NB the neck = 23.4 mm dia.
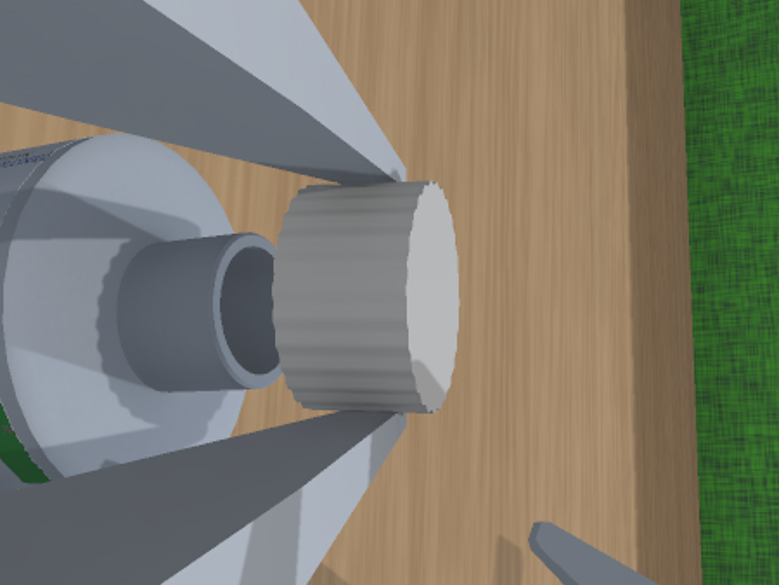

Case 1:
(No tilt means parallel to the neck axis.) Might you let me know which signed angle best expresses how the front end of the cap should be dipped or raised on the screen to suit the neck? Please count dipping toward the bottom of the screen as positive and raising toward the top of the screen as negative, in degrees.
+4°
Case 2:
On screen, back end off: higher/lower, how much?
Lower, 4°
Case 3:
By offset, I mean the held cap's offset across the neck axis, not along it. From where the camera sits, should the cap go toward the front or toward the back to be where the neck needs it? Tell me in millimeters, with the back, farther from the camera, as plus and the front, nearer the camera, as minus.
+10.5 mm
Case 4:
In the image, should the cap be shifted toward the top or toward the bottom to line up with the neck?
Toward the bottom
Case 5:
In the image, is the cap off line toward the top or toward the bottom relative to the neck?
Toward the top
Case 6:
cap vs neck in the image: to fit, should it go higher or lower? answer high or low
low
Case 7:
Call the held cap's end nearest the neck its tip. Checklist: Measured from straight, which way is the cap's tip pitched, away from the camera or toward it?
The tip is pitched 10° toward the camera.
